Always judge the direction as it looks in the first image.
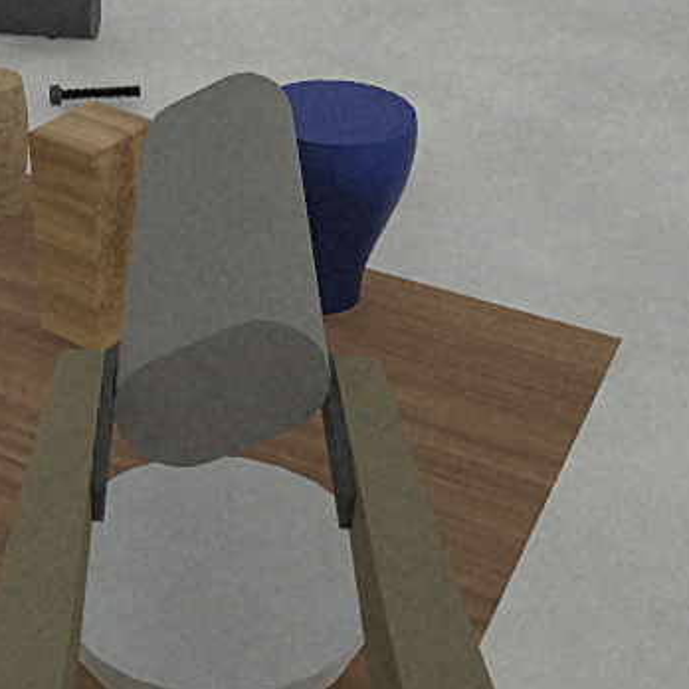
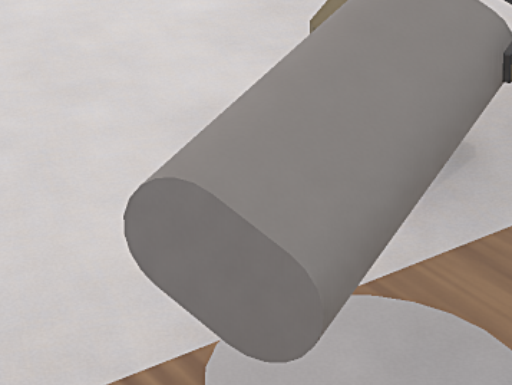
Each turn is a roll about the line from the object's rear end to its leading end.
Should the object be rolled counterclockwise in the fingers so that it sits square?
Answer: no
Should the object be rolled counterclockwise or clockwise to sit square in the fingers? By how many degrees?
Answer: clockwise, 29°
